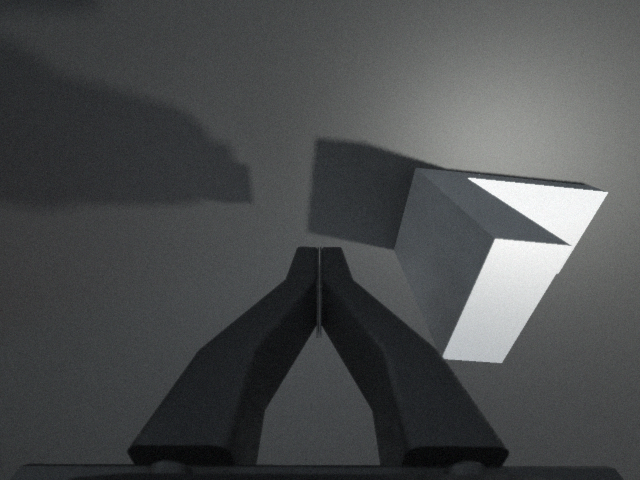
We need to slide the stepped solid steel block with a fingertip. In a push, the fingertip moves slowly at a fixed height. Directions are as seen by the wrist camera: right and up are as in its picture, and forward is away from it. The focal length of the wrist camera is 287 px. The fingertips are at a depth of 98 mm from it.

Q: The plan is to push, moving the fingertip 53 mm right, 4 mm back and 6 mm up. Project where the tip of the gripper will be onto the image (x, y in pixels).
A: [481, 252]

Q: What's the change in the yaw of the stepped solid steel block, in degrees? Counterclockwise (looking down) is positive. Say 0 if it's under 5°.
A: -9

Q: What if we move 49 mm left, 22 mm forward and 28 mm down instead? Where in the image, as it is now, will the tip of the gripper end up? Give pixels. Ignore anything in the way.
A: [201, 331]

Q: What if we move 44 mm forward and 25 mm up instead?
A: [319, 210]

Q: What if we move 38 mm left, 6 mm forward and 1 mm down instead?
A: [213, 270]

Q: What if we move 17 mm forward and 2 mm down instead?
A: [319, 271]

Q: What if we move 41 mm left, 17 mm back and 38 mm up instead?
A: [173, 144]
